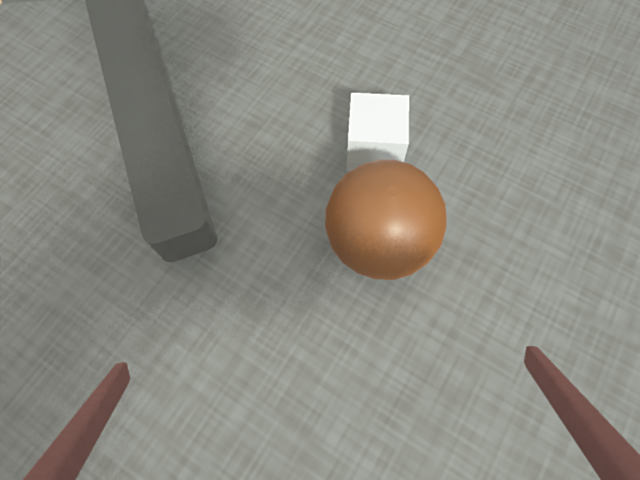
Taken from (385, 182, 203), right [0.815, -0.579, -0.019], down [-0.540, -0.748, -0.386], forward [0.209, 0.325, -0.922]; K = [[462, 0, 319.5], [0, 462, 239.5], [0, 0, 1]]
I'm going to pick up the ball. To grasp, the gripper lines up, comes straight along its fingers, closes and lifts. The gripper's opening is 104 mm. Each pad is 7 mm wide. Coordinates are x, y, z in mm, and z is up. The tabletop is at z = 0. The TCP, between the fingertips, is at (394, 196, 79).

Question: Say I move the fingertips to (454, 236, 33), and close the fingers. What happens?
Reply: It's held firmly, and lifts cleanly.

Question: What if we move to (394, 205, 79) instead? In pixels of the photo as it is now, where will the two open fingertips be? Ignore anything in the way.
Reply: (114, 344) and (501, 328)

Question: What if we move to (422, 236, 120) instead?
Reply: (87, 122) and (559, 102)

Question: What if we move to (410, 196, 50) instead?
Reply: (207, 352) and (525, 339)
